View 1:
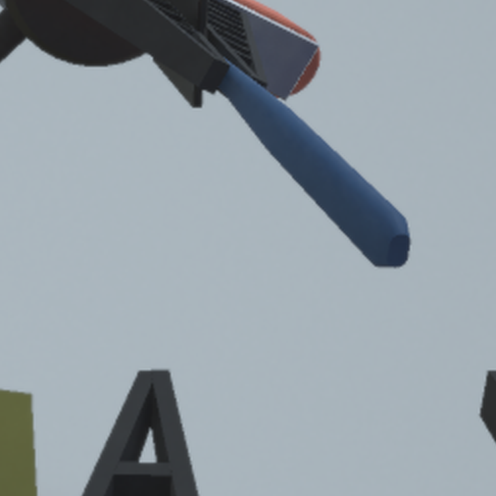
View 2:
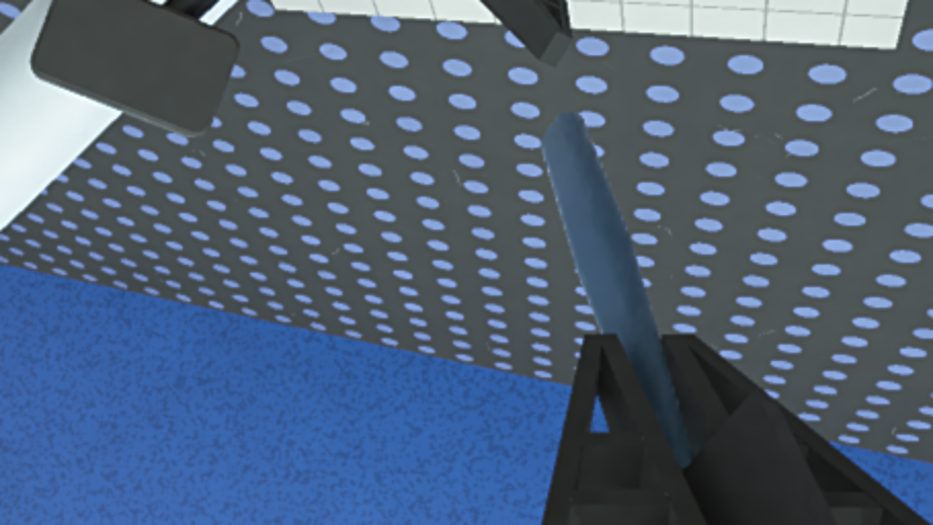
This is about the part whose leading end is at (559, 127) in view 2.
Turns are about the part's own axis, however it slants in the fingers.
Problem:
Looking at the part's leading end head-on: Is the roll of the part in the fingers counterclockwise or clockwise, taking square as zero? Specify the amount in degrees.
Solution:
counterclockwise, 29°
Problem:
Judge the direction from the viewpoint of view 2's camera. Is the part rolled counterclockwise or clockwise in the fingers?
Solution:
clockwise
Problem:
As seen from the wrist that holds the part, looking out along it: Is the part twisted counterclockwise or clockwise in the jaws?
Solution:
clockwise
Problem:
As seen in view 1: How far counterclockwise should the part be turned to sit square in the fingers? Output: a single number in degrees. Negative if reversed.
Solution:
-29
